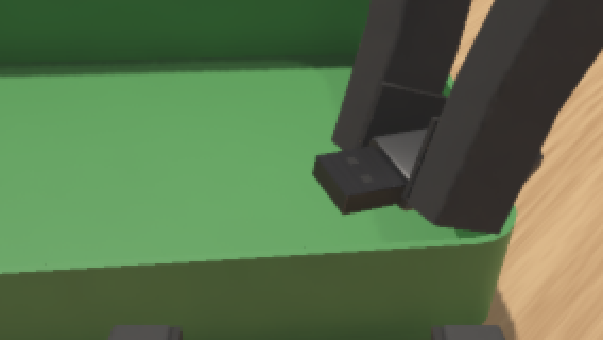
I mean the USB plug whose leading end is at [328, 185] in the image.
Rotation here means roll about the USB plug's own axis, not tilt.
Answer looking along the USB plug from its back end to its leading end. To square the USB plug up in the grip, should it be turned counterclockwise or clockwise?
clockwise
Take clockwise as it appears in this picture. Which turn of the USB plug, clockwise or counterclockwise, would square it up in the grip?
counterclockwise
